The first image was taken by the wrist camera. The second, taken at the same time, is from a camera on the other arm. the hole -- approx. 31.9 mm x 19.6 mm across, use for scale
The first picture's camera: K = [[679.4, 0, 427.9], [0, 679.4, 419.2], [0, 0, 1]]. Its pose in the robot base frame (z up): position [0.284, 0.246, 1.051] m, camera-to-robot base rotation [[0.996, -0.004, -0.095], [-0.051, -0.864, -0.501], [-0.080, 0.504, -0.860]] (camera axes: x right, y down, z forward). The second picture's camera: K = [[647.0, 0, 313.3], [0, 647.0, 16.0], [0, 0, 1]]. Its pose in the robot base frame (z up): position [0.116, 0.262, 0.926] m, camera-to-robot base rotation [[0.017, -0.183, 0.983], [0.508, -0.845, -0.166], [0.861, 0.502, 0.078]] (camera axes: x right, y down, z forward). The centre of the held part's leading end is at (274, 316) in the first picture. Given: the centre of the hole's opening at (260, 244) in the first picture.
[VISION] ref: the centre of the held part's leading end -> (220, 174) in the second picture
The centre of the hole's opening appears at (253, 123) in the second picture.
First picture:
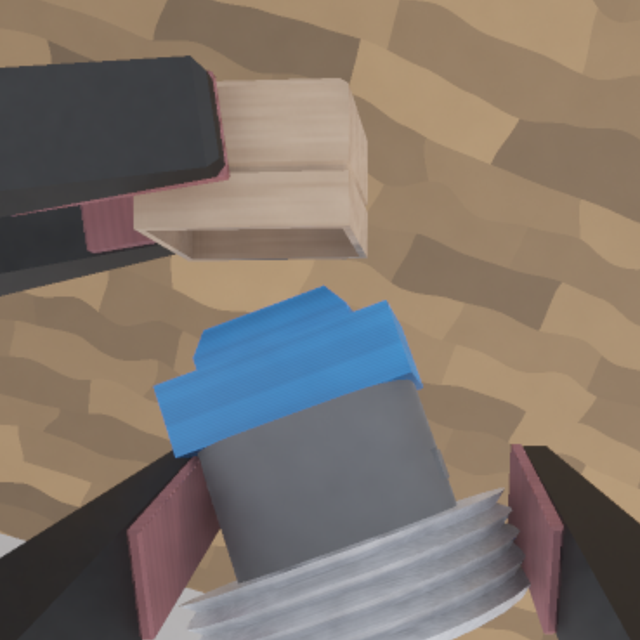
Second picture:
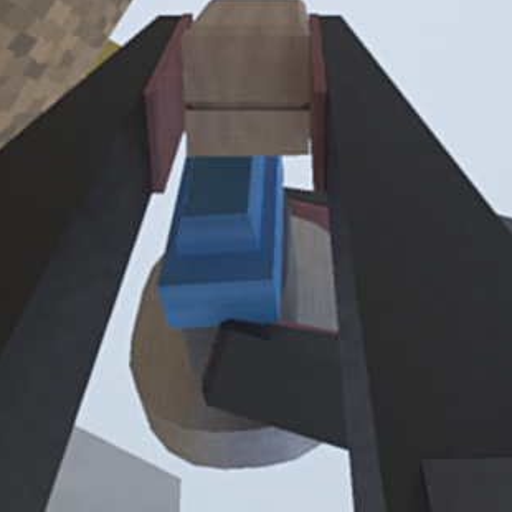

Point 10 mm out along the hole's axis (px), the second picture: (253, 168)
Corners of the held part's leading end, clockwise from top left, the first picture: (203, 330), (324, 285), (339, 303), (230, 344)
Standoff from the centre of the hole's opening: 11.4 mm
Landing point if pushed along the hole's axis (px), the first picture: (274, 254)
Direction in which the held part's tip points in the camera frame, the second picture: [-0.07, -0.86, -0.50]
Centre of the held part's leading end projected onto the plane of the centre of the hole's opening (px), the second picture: (219, 122)
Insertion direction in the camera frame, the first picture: [0.00, -1.00, 0.00]

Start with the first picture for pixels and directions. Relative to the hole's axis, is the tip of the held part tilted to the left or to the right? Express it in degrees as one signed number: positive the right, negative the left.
-17.3

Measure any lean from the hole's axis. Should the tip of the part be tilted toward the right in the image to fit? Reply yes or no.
yes
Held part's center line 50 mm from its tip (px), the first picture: (361, 576)
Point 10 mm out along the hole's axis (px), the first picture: (261, 302)

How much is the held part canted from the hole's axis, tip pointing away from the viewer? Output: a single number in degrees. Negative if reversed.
+10.3

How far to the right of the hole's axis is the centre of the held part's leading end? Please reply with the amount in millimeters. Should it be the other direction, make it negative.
+2.3

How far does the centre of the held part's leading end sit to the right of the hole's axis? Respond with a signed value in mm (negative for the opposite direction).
+2.3
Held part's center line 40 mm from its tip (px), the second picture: (243, 296)

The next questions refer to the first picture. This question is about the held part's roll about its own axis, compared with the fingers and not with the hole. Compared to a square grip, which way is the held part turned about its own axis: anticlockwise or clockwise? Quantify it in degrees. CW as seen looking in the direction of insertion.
Anticlockwise, 7.0°

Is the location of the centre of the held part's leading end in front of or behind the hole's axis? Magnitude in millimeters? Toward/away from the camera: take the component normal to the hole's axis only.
Behind, 6.6 mm

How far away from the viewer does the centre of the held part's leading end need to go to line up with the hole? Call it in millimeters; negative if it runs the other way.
-6.6

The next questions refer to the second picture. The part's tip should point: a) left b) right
b

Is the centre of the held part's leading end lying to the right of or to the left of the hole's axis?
Left

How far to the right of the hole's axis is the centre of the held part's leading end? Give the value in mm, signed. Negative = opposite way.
-6.9
